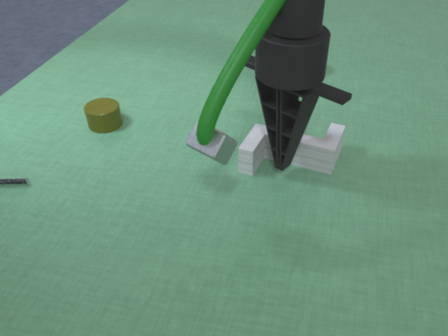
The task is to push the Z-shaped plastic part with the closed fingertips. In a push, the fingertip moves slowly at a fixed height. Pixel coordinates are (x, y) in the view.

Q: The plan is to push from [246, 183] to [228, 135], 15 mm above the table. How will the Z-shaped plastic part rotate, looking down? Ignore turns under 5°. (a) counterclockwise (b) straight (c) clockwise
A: c
